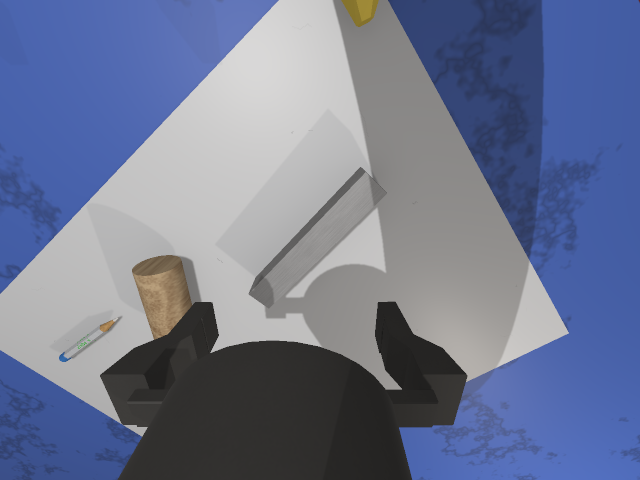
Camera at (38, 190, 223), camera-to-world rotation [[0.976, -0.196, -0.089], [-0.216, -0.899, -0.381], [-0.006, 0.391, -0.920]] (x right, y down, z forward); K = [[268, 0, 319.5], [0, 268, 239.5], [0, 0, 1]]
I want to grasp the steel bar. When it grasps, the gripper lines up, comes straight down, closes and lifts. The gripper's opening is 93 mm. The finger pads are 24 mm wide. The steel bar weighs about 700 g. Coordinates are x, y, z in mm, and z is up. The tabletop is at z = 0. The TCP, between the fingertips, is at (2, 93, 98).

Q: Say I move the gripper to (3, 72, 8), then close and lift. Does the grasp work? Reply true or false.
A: false

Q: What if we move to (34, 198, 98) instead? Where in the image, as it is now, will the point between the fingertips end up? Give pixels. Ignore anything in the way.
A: (308, 110)

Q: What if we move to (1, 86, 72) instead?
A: (301, 302)

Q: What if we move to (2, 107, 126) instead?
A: (283, 335)

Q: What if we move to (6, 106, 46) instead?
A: (303, 257)
